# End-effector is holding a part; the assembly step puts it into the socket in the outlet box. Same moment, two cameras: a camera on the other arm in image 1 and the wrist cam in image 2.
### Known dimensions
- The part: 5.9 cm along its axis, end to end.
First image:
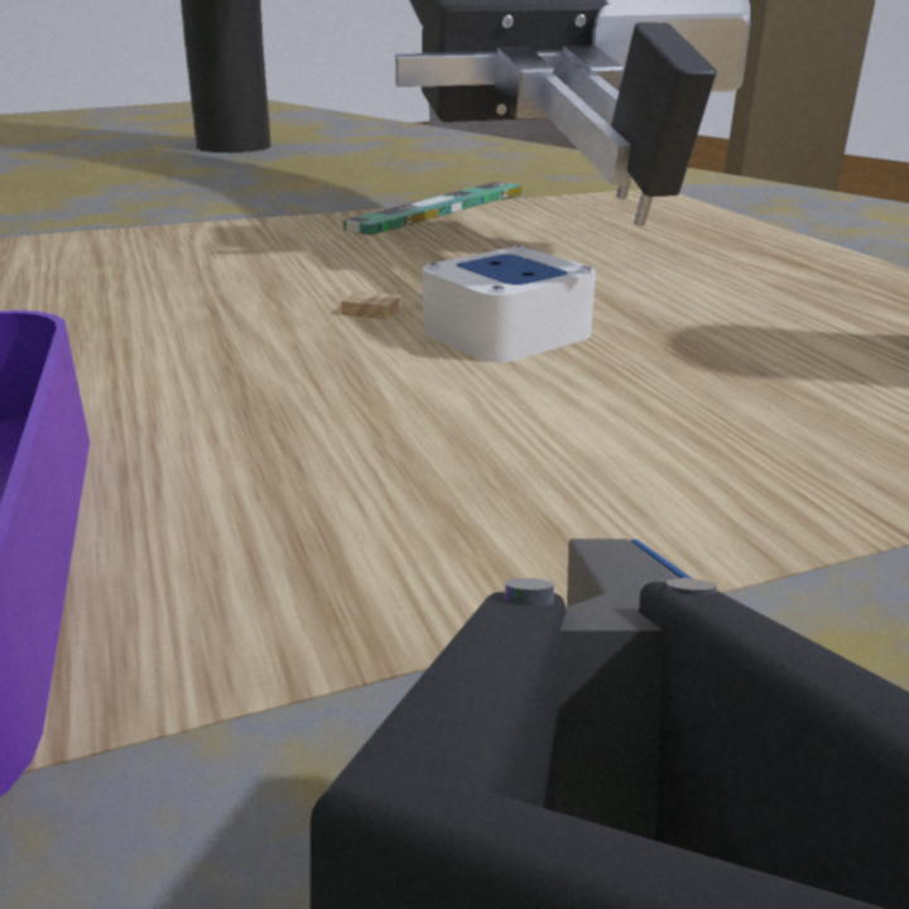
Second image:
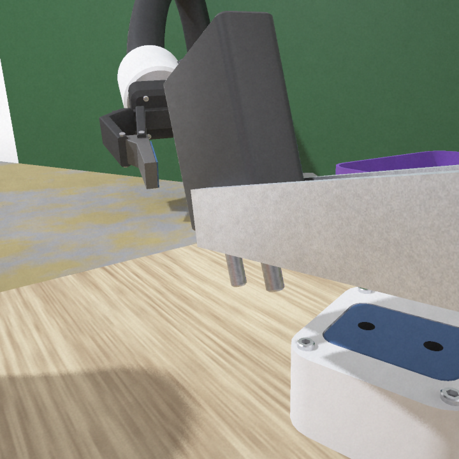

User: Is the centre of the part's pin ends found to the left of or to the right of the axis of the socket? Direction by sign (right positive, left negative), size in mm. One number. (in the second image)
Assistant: -37.7
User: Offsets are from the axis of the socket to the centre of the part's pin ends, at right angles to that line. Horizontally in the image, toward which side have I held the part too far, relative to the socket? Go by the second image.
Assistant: The left.
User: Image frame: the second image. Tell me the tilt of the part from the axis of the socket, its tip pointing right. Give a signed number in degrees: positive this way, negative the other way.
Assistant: 13
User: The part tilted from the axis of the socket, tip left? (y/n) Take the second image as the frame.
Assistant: No
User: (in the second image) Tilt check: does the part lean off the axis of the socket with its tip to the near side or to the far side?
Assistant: Near side
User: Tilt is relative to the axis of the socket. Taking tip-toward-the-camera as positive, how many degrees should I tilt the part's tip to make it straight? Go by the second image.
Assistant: -13 degrees
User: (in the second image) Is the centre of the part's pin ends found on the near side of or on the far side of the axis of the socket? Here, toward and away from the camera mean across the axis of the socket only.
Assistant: Near side
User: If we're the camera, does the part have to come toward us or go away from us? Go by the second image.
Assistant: away from us
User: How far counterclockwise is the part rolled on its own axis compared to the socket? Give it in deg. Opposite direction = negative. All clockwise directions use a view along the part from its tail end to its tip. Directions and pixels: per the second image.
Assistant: -25
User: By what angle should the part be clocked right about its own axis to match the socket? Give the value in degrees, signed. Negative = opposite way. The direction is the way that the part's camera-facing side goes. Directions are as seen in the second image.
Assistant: 25
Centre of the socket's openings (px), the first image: (511, 268)
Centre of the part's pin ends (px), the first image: (630, 210)
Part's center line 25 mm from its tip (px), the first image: (647, 146)
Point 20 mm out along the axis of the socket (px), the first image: (513, 215)
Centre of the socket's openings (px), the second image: (398, 335)
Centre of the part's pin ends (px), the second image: (256, 287)
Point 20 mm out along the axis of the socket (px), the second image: (404, 271)
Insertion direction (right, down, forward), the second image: [0.03, 0.95, 0.30]
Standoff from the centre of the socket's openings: 21.7 mm
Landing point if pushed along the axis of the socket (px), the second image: (257, 362)
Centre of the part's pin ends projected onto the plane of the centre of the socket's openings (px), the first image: (624, 268)
